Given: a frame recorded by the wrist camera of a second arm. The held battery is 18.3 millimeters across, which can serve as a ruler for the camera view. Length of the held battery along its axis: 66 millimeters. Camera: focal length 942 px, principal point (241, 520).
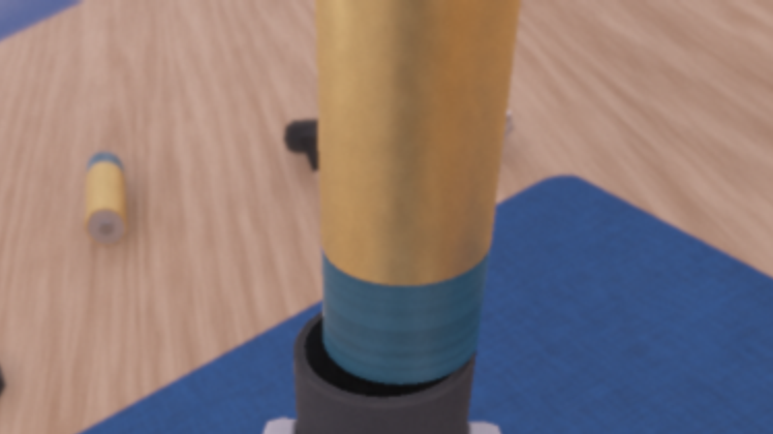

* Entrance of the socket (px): (383, 345)
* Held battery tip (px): (400, 337)
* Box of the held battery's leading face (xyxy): [323, 292, 478, 386]
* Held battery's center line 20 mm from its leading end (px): (407, 180)
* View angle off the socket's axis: 52°
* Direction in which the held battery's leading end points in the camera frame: [0.08, 0.67, 0.74]
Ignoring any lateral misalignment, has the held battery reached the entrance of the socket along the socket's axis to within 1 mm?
Yes
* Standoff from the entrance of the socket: 0.0005 m
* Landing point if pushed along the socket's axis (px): (400, 340)
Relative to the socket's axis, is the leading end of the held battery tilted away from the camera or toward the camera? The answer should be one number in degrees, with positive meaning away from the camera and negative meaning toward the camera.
0
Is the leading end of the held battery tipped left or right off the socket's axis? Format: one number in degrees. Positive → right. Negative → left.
0
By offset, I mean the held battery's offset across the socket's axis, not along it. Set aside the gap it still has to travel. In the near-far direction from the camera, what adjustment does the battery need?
Move it nearer the camera.
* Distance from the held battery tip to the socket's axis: 0.0022 m
